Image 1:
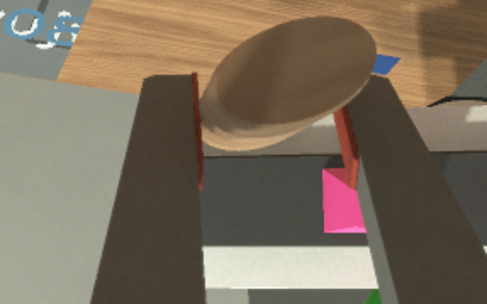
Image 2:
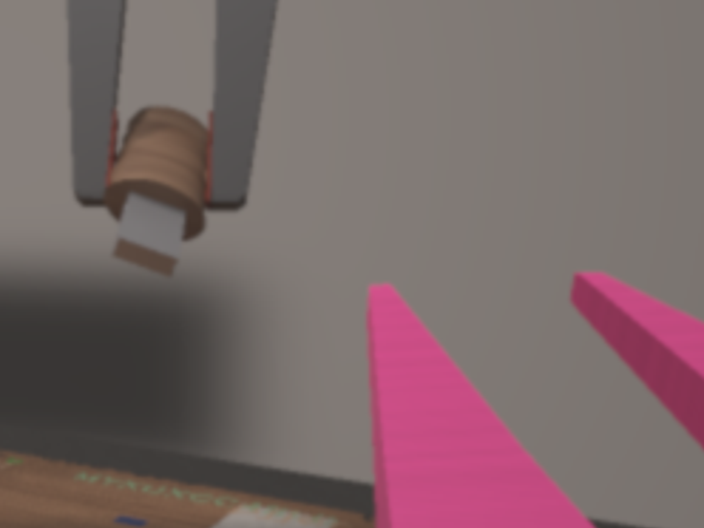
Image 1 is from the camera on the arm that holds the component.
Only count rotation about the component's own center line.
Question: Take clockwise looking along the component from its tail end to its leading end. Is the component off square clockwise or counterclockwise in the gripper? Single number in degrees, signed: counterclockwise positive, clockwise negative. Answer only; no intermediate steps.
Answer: 19.9
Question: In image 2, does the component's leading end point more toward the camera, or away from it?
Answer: Toward
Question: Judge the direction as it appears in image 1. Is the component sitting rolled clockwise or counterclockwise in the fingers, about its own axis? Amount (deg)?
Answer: 19.9° counterclockwise
